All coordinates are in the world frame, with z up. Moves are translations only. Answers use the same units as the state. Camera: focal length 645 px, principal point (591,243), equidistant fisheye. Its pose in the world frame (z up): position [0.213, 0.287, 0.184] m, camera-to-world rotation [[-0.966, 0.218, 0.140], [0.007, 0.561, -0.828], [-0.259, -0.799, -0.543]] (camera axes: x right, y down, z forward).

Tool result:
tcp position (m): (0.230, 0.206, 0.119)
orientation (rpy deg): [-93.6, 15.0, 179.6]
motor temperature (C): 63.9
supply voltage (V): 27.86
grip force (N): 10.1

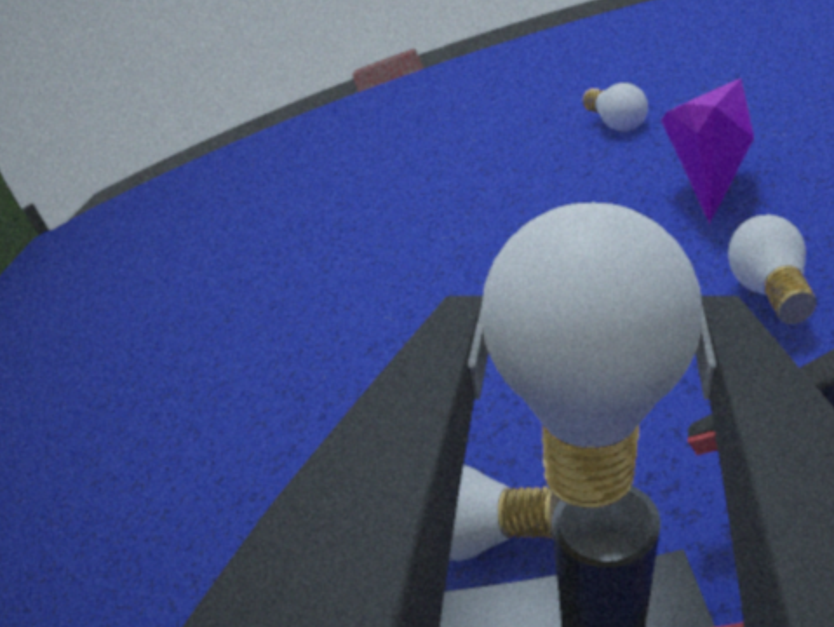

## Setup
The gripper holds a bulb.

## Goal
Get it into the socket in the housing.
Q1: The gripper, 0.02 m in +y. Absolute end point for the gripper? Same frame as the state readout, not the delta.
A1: (0.230, 0.226, 0.119)

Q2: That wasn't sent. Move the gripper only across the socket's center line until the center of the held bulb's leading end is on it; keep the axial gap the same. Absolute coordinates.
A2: (0.227, 0.209, 0.118)
